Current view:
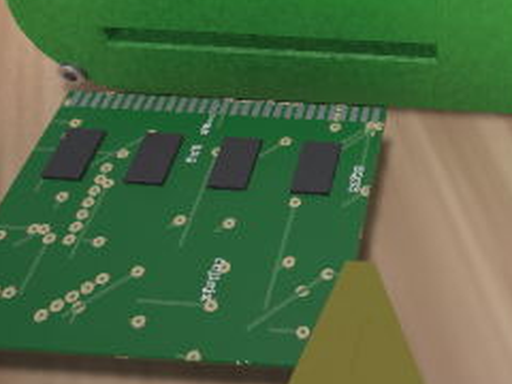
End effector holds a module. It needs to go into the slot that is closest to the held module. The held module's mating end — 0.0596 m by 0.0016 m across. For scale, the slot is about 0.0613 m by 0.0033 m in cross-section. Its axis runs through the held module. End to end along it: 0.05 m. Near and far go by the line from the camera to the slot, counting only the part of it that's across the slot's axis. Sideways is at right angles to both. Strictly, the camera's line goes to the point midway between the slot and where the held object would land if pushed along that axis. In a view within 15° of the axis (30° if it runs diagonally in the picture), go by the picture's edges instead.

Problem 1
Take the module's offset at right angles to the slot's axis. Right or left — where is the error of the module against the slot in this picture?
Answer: Left
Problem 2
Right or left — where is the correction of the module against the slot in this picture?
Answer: Right
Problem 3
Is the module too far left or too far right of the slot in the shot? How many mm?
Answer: Left, 3 mm
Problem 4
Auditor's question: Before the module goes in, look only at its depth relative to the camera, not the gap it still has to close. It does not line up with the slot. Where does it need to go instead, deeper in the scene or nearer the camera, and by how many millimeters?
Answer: Nearer the camera, 10 mm
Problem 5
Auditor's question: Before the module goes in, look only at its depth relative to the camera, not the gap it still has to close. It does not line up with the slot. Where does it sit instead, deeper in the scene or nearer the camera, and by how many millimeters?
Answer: Deeper in the scene, 10 mm
